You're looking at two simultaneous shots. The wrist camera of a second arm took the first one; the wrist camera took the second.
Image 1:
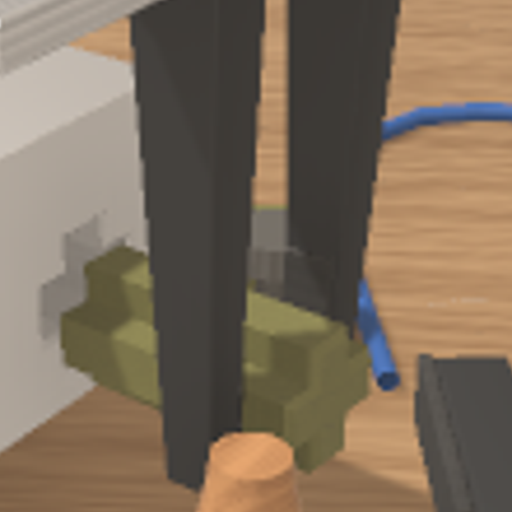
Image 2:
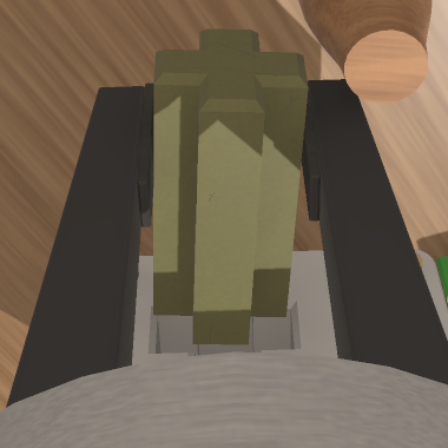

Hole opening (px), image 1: [88, 289]
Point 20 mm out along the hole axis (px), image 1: [193, 328]
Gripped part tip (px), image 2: [219, 302]
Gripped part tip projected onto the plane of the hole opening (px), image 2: [219, 311]
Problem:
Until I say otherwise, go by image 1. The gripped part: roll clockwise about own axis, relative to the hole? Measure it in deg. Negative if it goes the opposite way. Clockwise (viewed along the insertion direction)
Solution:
0
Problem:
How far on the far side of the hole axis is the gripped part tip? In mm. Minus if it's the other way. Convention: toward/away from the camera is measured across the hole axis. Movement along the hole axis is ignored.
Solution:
2.7
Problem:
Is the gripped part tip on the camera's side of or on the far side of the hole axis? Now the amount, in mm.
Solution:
Far side, 2.7 mm
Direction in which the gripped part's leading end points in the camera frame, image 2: [-0.04, 0.81, 0.58]
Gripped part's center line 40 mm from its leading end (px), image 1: [306, 392]
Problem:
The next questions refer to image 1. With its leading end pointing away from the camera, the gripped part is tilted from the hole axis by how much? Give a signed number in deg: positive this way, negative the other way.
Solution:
4
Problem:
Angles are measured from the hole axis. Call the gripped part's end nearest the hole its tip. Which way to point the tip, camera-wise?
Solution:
Toward the camera.
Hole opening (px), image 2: [224, 326]
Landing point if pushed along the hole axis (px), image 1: [91, 308]
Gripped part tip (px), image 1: [100, 311]
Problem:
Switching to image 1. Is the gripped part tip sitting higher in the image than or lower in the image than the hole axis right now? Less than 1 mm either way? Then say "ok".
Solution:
Lower
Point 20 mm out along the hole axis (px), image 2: [220, 225]
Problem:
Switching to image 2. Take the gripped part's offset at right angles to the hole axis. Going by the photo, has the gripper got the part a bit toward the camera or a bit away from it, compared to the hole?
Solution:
A bit away from the camera, 3.6 mm.
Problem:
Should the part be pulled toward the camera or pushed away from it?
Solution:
pulled
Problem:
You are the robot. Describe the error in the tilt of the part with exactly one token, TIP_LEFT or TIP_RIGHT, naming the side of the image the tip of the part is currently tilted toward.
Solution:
TIP_LEFT
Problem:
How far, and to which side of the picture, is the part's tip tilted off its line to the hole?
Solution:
4° to the left
